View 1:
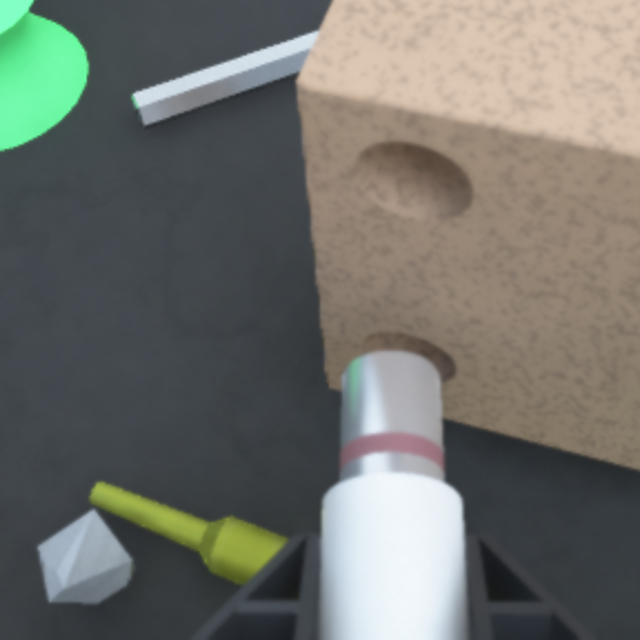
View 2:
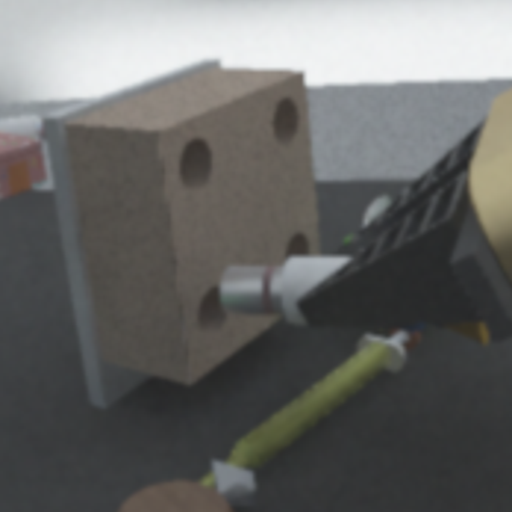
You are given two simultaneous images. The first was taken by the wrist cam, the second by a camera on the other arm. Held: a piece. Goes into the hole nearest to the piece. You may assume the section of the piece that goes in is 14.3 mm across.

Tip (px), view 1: (390, 375)
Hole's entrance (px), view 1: (408, 358)
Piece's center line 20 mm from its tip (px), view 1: (392, 509)
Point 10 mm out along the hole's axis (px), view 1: (392, 416)
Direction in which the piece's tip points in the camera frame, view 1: [0.01, -0.70, 0.71]
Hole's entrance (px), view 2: (213, 311)
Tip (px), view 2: (229, 291)
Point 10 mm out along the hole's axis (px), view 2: (240, 317)
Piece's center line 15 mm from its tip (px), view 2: (277, 290)
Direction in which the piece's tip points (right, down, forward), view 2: [-0.91, 0.02, 0.42]
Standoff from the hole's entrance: 7.5 mm
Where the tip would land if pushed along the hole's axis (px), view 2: (208, 287)
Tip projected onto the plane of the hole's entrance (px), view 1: (403, 331)

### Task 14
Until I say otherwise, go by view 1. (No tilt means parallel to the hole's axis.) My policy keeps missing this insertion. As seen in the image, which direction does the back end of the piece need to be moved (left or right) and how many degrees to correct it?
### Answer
Left, 15 degrees

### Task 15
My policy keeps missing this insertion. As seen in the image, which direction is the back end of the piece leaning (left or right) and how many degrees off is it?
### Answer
Right, 15 degrees

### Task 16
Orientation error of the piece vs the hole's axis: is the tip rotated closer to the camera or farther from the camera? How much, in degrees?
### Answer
6° farther

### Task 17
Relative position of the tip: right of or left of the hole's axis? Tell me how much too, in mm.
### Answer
1.9 mm left

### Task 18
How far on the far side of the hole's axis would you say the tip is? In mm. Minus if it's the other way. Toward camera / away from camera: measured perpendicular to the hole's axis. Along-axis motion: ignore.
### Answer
-8.1

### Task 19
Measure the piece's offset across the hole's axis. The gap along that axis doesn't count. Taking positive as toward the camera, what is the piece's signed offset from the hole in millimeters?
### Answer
+8.1 mm

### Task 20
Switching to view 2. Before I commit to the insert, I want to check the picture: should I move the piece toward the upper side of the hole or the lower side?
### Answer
Move it toward the lower side in the picture.
